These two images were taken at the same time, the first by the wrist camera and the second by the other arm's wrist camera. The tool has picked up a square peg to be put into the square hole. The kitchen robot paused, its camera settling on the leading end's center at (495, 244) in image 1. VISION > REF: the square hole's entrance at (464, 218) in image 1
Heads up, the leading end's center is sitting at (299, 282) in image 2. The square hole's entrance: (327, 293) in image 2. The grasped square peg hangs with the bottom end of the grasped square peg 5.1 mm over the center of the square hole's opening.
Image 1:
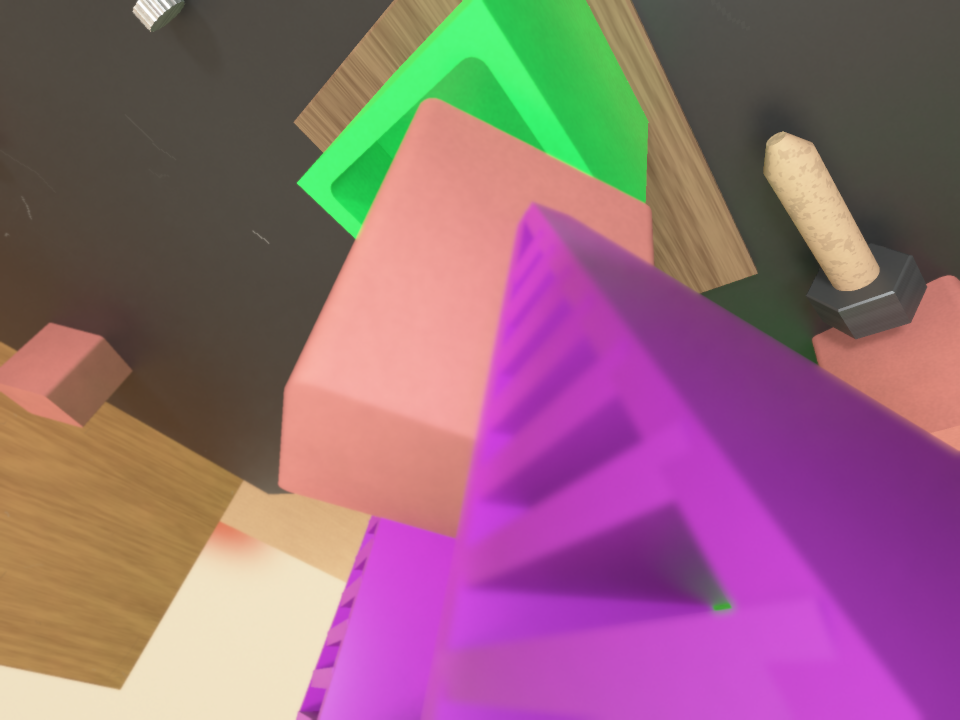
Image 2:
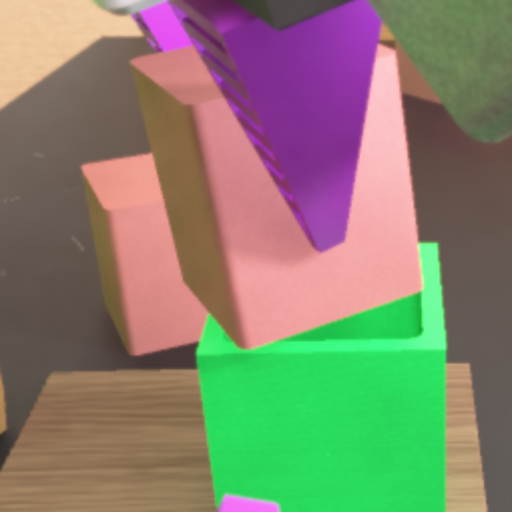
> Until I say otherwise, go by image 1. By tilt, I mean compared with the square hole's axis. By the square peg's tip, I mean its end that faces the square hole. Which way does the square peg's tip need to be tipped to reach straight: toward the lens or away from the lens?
Away from the lens, by 3°.
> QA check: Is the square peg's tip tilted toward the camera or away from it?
The tip is tilted 3° toward the camera.
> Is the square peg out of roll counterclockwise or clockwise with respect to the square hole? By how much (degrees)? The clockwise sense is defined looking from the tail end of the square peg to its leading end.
counterclockwise, 27°
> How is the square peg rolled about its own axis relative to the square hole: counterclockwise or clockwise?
counterclockwise
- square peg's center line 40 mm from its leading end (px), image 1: (447, 453)
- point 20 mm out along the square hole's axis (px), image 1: (432, 291)
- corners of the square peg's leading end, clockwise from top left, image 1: (423, 91), (659, 210), (538, 337), (371, 270)
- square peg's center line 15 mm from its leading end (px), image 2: (286, 213)
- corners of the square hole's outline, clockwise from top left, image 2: (244, 255), (419, 251), (423, 338), (220, 343)
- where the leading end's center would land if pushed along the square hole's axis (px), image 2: (300, 305)
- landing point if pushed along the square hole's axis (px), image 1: (500, 227)
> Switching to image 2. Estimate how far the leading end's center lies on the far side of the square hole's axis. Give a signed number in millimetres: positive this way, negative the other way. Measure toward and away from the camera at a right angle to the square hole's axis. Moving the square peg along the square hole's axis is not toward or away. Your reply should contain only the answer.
-4.2
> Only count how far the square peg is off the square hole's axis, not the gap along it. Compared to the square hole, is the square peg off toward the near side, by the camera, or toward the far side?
Toward the near side, 4.2 mm.
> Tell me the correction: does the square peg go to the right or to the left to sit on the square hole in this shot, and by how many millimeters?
To the right, 5.5 millimeters
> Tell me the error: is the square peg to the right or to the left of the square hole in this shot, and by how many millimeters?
To the left, 5.5 millimeters
